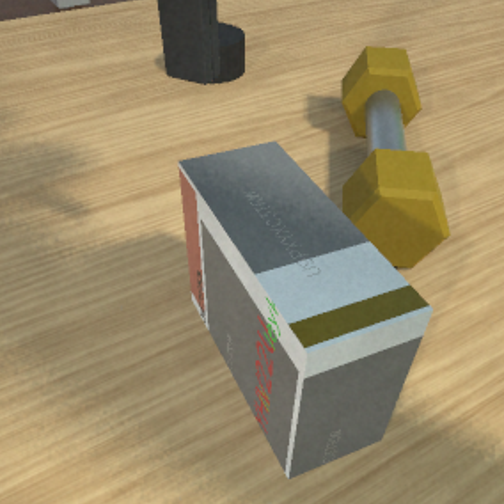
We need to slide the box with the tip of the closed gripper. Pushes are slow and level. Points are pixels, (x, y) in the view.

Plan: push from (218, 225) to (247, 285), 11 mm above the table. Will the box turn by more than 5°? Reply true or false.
false
